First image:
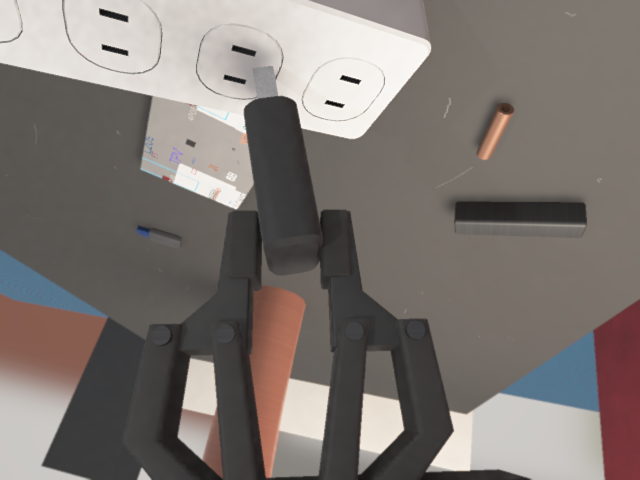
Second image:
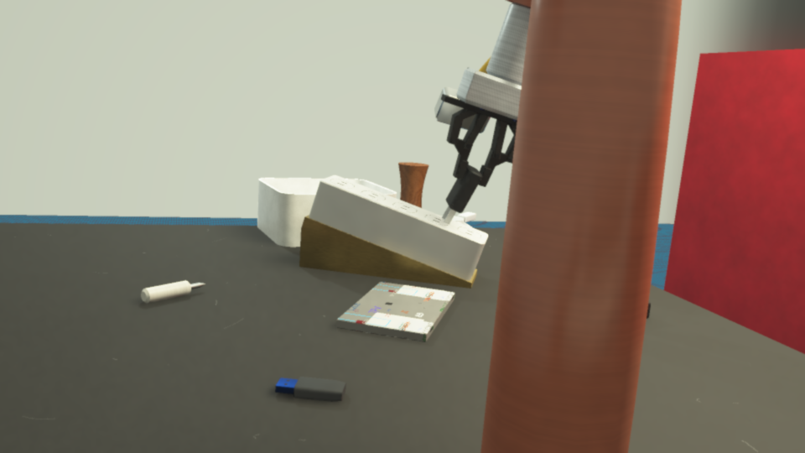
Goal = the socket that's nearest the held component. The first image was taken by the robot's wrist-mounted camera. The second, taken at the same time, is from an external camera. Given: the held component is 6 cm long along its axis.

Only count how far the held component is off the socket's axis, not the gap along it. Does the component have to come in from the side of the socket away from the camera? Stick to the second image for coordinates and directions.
No
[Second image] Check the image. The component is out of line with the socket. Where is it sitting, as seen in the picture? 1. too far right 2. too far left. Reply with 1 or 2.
1
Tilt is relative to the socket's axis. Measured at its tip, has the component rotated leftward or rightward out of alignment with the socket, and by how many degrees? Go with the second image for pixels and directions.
Leftward, 9°
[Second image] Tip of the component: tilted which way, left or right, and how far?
9° to the left
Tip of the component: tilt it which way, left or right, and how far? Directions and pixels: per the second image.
9° to the right
